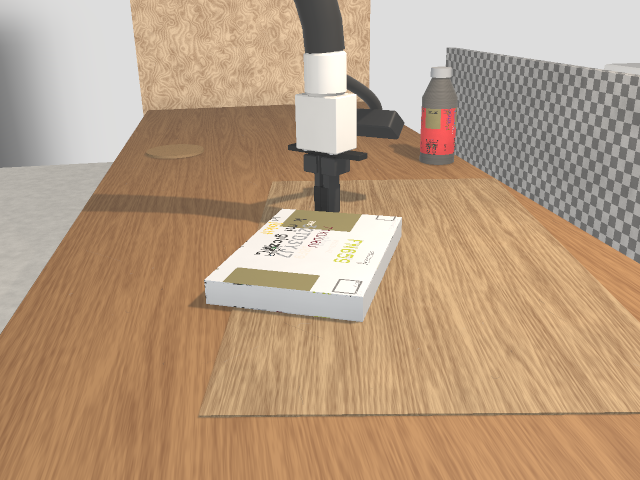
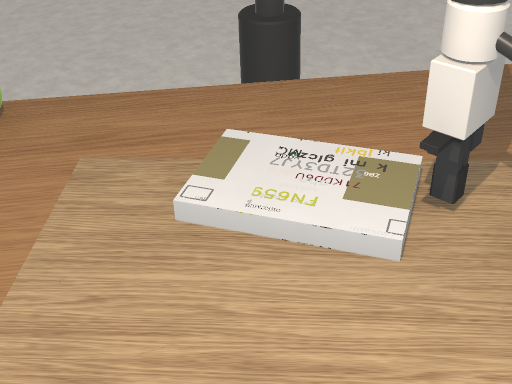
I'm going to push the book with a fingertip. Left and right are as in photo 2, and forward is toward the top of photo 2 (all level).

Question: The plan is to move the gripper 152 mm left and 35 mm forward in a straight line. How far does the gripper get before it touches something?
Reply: About 13 mm
